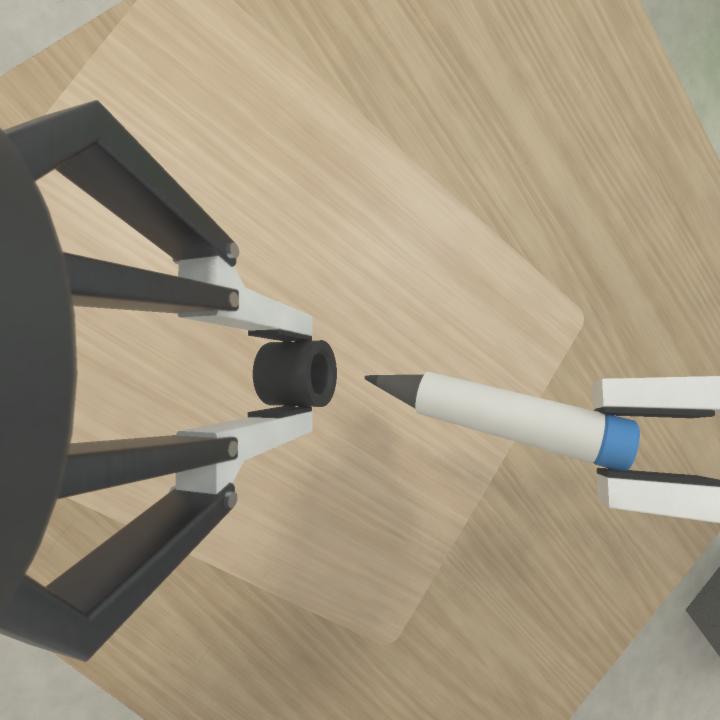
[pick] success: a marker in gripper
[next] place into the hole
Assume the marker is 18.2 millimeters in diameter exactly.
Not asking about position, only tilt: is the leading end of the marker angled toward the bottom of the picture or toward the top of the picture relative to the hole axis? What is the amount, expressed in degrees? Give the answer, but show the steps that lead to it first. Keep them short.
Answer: Leading end at [365, 377]
50 mm back along its center line: [477, 406]
If it were straight, that would be at [481, 377]
The difference has a component of 29.3 px toward the bottom of the picture
At about 2.51 px/mm, that's 29.3 / 2.51 = 11.7 mm
Its tail end leans asin(11.7 / 50) = 14° that way, so its leading end points toward the top of the picture
=> 14 degrees up
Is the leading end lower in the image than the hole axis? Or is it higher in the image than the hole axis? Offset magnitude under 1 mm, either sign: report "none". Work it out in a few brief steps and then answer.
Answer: Leading end at [365, 377], hole at [322, 373]
Gap along the axis ≈ 19.6 mm
Pushed straight in, it lands at [326, 377]
Its miss has a component of 3.8 px toward the bottom of the picture
Scale that way ≈ 2.15 px/mm
Offset = 3.8 / 2.15 = 1.8 mm
=> lower
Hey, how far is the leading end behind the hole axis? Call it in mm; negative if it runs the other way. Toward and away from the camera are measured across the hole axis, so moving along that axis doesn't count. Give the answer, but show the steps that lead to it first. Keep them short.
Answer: Leading end at [365, 377], hole at [322, 373]
Gap along the axis ≈ 19.6 mm
Pushed straight in, it lands at [326, 377]
Its miss has a component of 3.3 px away from the viewer
Scale that way ≈ 0.98 px/mm
Offset = 3.3 / 0.98 = 3.4 mm
=> 3.4
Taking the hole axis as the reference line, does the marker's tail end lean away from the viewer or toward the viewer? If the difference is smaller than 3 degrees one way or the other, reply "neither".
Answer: neither
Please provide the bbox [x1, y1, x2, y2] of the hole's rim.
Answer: [312, 352, 331, 394]
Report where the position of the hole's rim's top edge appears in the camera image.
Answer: [322, 352]
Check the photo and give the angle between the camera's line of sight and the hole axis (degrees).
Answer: 63
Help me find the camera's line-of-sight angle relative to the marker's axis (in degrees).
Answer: 68
